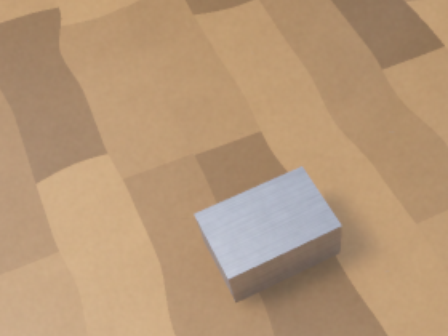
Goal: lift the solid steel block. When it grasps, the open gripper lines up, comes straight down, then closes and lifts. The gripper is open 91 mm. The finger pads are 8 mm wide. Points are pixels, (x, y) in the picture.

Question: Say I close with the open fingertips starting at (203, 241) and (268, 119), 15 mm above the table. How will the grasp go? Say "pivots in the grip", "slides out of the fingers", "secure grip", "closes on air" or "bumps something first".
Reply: bumps something first
